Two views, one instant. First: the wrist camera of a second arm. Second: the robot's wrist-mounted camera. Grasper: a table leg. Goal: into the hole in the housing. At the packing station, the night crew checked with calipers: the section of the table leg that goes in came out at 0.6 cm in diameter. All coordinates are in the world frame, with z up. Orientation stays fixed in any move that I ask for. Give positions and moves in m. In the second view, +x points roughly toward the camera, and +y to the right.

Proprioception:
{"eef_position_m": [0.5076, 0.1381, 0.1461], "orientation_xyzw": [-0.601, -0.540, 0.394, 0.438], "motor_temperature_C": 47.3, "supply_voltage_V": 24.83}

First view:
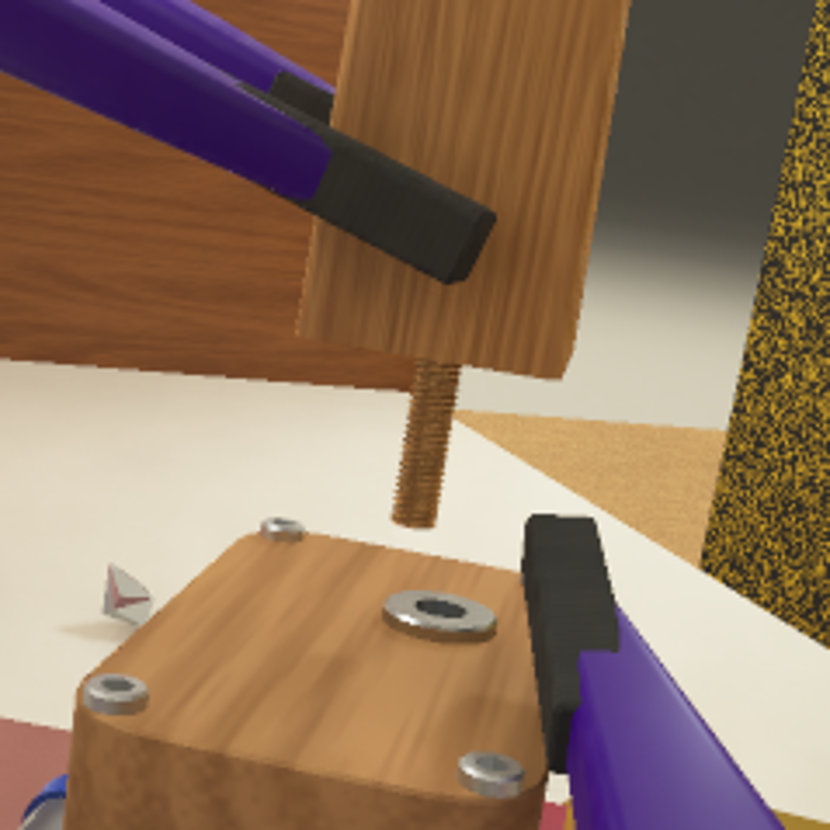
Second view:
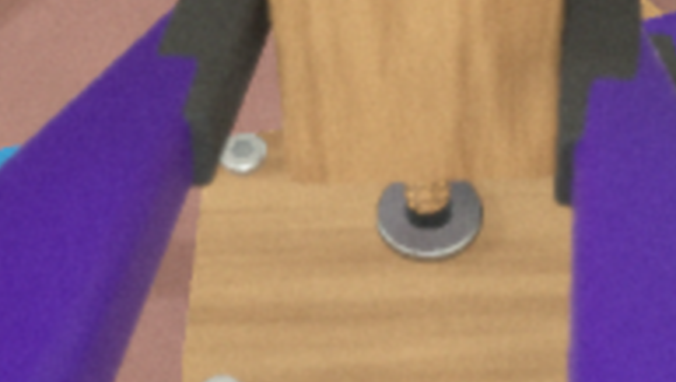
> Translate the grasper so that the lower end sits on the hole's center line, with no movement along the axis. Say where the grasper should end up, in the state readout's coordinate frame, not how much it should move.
[0.5024, 0.1382, 0.1461]
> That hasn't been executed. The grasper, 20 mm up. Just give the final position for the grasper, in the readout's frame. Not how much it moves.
[0.5076, 0.1381, 0.1661]
